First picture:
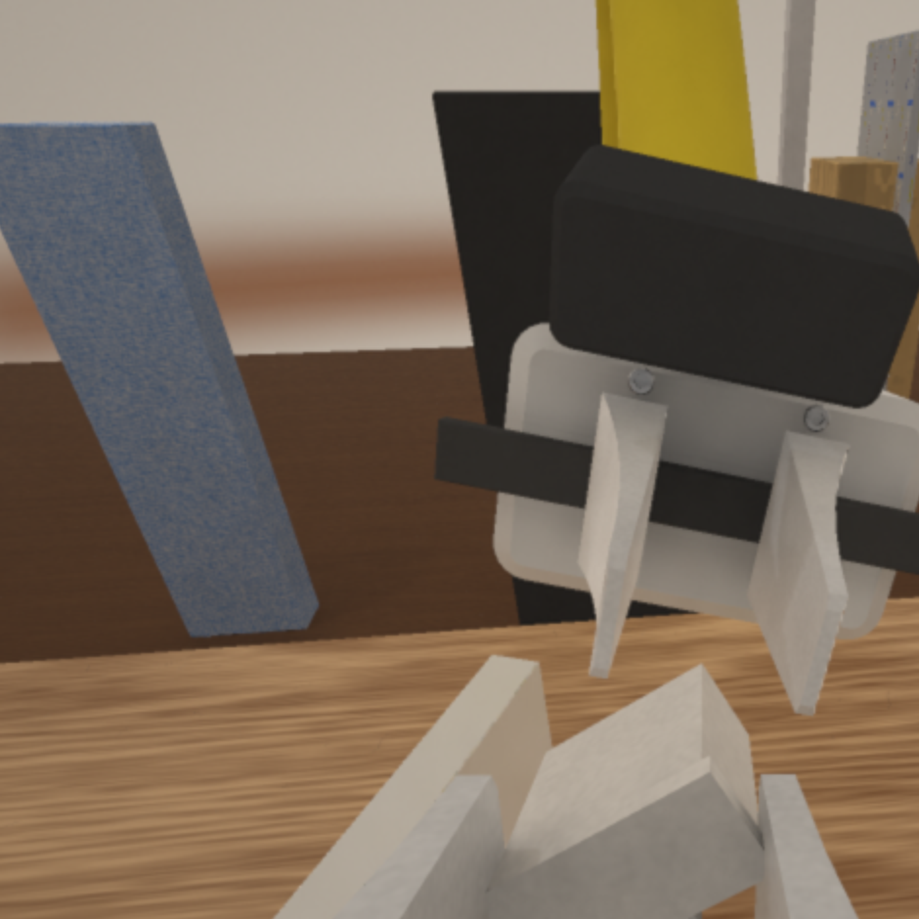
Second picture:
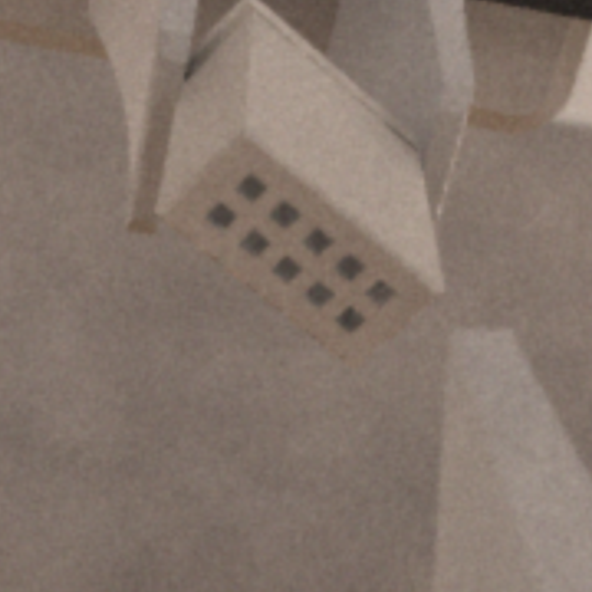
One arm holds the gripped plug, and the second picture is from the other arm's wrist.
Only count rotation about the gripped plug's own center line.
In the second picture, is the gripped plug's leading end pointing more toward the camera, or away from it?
toward
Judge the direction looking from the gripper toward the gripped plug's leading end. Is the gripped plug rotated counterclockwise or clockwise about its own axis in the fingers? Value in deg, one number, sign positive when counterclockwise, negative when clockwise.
31
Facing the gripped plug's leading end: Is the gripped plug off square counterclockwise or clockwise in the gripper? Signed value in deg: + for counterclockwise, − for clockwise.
-31
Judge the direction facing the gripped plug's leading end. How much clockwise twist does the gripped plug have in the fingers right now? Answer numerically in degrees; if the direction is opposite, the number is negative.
31
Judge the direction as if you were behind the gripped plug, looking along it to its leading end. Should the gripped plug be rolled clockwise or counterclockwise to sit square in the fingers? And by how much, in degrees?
clockwise, 31°
